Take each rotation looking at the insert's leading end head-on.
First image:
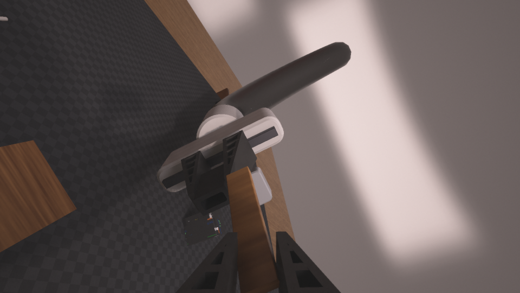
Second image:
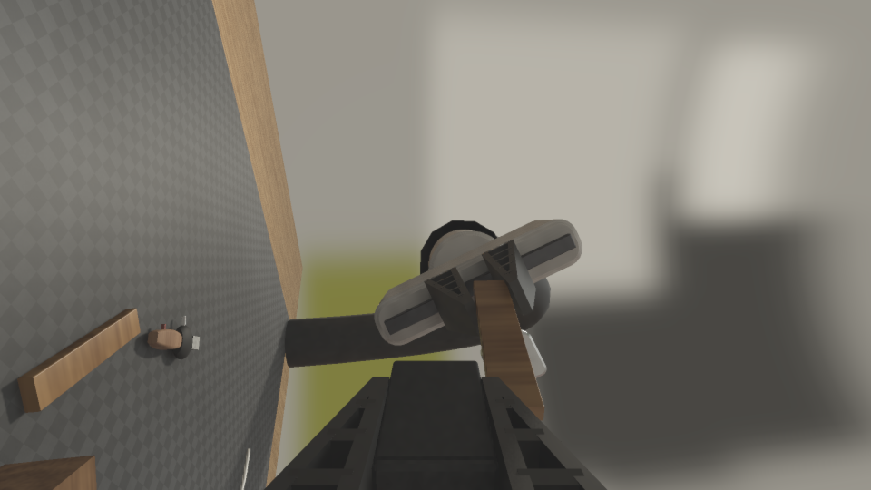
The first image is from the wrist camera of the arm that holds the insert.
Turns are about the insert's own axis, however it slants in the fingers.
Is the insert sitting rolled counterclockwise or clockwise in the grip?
clockwise

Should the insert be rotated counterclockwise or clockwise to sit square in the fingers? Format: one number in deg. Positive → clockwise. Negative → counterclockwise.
-21.7
